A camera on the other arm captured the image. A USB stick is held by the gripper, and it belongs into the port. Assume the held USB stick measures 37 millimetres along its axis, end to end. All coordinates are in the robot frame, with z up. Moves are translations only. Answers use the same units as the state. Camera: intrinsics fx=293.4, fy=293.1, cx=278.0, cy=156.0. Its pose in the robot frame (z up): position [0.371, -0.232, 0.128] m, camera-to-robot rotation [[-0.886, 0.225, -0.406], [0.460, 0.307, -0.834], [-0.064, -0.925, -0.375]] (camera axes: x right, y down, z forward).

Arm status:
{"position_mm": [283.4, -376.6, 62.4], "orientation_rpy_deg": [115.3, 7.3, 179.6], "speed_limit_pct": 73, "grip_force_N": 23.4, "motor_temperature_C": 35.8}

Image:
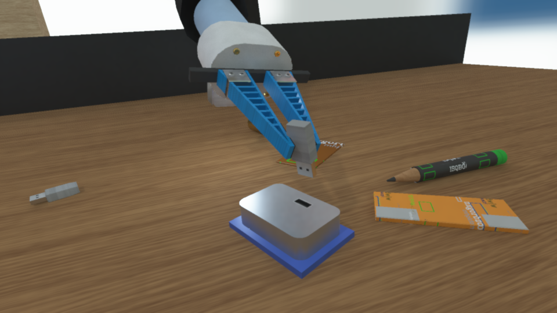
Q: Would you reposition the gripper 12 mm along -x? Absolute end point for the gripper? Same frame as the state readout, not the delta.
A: [271.4, -376.6, 62.4]
